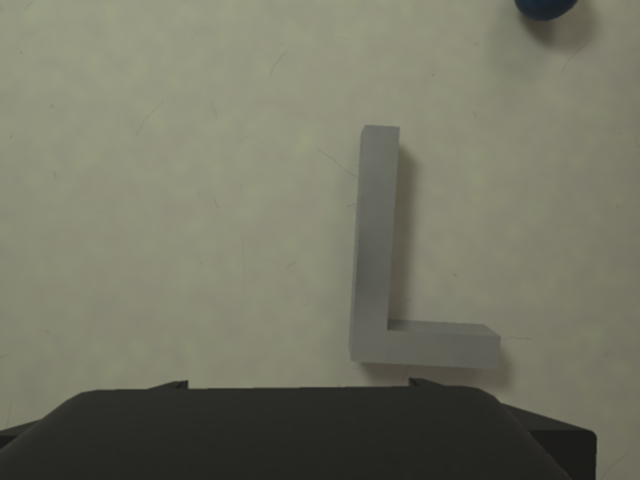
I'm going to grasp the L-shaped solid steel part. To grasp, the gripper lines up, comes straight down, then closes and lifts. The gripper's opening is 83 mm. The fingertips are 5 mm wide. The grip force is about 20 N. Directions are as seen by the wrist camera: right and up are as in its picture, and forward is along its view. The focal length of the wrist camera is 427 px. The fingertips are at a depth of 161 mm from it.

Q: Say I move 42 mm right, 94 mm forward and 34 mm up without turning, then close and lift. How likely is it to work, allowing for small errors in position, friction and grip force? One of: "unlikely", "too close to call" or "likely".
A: too close to call

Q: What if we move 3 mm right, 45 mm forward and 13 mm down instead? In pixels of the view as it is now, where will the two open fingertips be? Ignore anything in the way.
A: [223, 380] and [395, 378]

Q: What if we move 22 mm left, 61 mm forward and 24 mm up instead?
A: [181, 299] and [340, 297]

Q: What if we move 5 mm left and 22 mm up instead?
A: [175, 326] and [395, 324]

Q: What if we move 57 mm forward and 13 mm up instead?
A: [223, 321] and [385, 319]
